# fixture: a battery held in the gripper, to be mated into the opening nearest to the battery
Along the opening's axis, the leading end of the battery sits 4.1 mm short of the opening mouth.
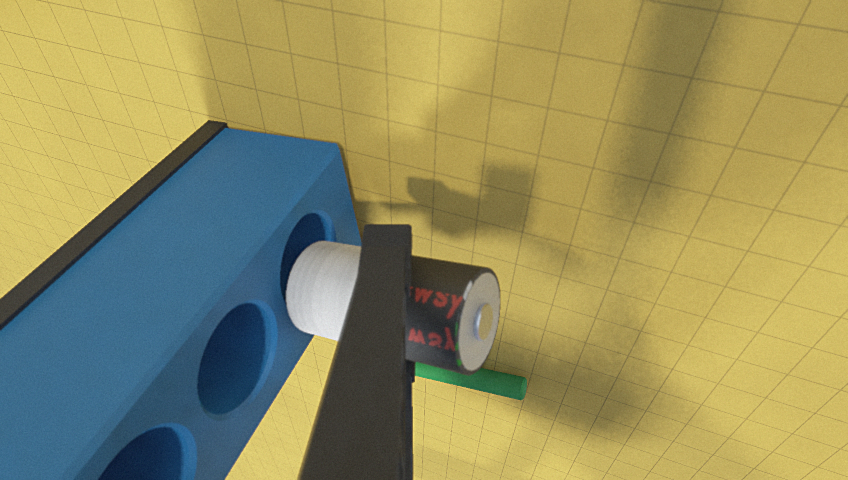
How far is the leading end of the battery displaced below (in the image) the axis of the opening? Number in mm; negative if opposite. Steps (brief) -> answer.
Leading end at (318, 286), opening at (310, 261)
Gap along the axis ≈ 4.1 mm
Pushed straight in, it lands at (305, 283)
Its miss has a component of 23.0 px down in the image
Scale that way ≈ 3.54 px/mm
Offset = 23.0 / 3.54 = 6.5 mm
So: 6.5
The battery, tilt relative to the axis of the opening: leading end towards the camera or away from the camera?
away
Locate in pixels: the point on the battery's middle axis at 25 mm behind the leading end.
(392, 302)
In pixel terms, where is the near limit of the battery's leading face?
(287, 280)
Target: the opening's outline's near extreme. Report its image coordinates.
(285, 254)
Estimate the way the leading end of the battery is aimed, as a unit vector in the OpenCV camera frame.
[-0.87, -0.13, 0.48]
